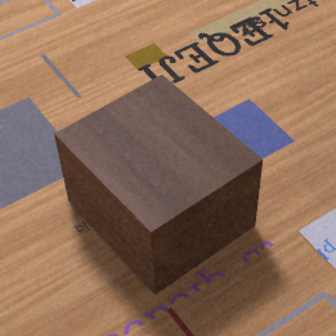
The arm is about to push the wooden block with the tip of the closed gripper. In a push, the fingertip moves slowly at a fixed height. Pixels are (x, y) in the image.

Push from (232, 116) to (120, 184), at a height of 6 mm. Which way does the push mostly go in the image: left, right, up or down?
left

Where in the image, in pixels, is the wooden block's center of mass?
(158, 181)

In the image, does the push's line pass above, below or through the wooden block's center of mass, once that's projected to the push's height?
Above it

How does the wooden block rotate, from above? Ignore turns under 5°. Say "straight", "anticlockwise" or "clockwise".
anticlockwise
